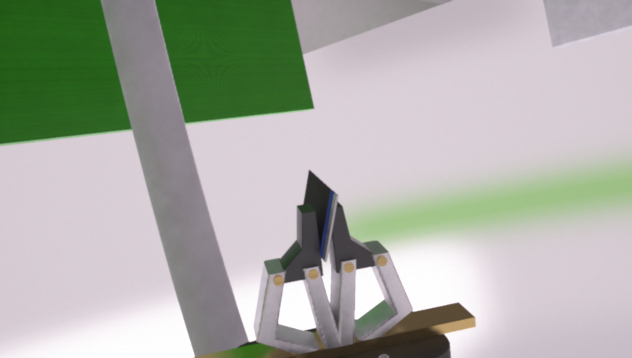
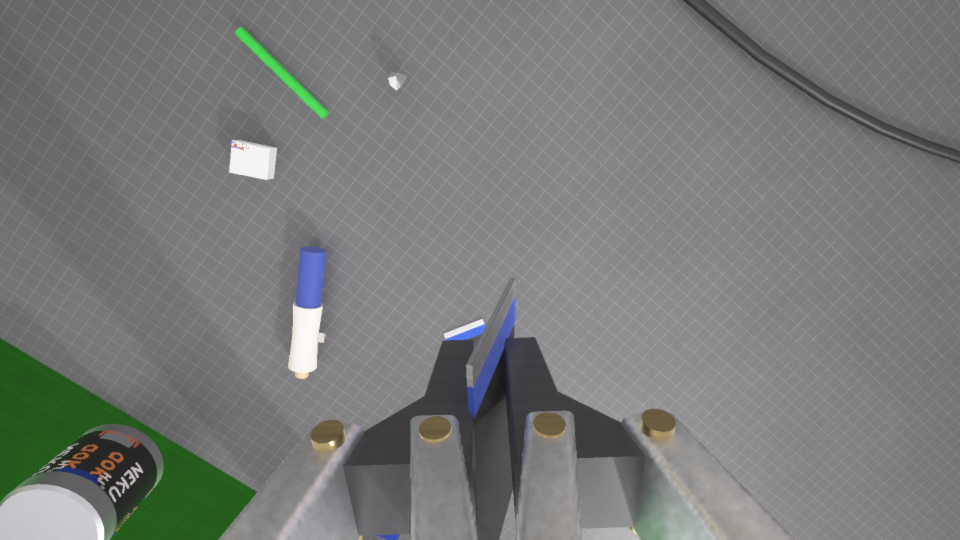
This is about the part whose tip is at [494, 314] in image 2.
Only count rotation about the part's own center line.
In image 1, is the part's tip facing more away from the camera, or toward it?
Toward

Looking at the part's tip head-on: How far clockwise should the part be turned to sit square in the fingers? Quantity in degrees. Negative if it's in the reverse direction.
-17
